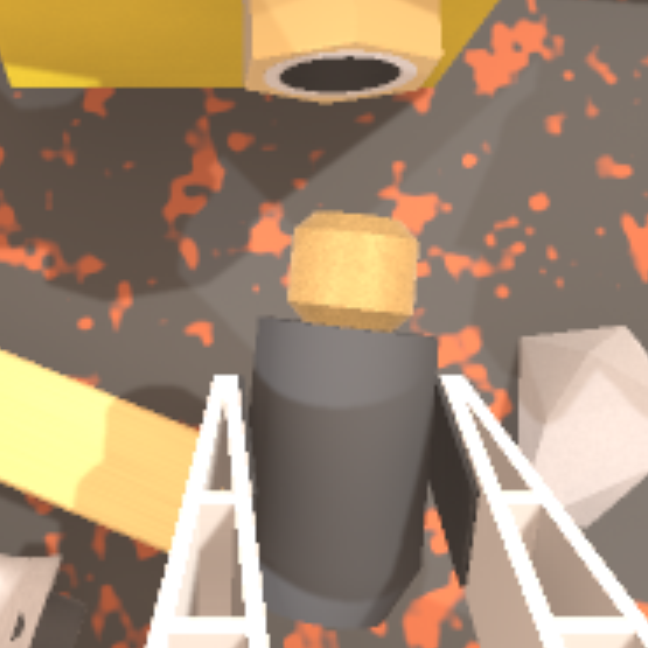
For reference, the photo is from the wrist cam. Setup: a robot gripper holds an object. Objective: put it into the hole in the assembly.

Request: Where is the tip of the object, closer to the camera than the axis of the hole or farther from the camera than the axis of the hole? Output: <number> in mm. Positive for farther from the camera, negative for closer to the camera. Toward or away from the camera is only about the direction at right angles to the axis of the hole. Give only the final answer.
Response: -1.5
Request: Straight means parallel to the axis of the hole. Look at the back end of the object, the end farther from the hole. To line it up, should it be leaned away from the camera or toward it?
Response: Toward it
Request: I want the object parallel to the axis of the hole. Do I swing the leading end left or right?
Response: Left
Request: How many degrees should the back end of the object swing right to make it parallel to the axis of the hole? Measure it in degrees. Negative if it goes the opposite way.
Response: 7.6
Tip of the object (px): x=357, y=217
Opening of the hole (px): x=339, y=75
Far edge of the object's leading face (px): x=358, y=220
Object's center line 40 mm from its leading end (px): x=328, y=538
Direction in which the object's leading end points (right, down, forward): [0.11, -0.98, 0.14]
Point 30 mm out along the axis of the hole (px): x=349, y=299
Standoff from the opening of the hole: 19.7 mm
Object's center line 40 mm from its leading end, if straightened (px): x=372, y=545
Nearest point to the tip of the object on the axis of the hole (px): x=345, y=219
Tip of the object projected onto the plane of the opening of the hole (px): x=350, y=71
